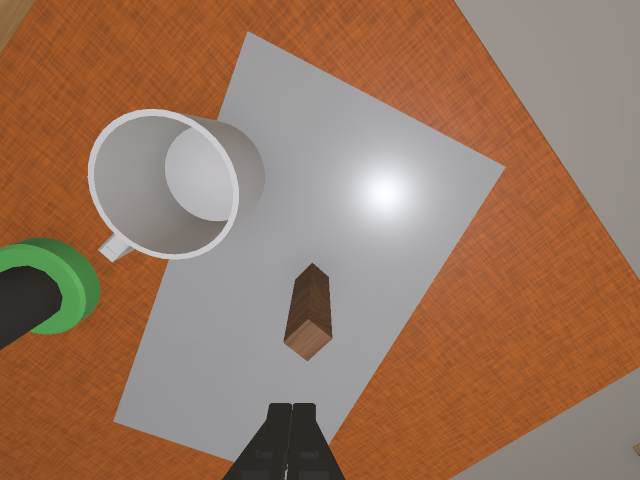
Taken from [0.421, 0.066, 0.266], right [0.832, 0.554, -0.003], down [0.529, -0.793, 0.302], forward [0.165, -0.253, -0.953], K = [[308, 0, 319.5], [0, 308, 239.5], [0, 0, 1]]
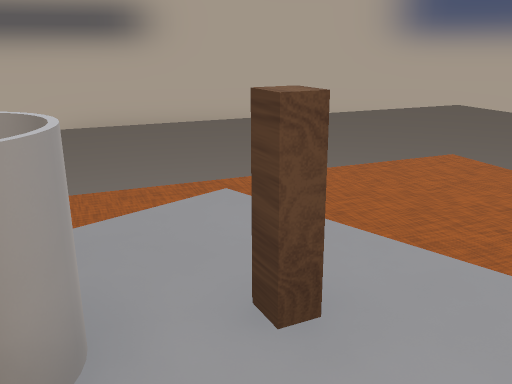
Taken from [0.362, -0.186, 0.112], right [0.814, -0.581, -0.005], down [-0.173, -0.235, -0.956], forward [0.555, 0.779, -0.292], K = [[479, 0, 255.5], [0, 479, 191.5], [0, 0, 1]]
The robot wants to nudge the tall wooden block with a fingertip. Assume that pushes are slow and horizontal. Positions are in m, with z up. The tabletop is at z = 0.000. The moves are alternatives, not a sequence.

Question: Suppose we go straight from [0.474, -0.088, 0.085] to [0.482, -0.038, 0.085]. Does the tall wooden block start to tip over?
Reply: Yes.

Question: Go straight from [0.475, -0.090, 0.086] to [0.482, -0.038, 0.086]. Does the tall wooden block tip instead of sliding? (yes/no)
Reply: yes
